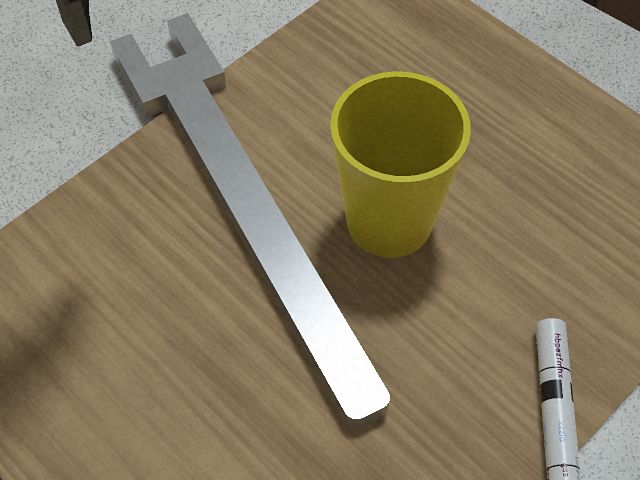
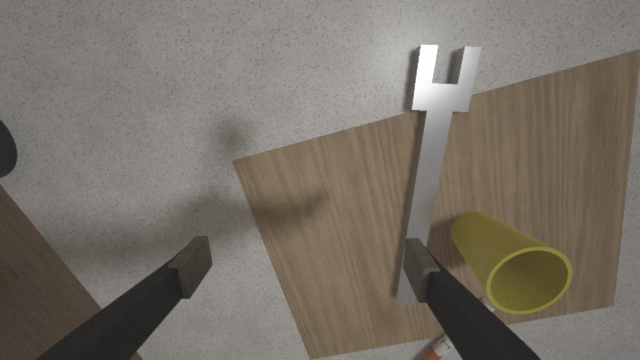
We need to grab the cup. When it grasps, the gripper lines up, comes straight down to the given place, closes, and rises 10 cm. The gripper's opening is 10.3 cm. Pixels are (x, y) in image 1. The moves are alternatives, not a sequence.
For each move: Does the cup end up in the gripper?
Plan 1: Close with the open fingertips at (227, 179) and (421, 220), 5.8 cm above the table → No
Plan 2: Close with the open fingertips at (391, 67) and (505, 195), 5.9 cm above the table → No
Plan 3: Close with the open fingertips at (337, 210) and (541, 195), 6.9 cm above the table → No
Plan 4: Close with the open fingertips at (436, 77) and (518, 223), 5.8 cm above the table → No
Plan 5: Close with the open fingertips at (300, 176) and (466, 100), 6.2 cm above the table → Yes
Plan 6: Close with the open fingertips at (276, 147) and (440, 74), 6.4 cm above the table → No
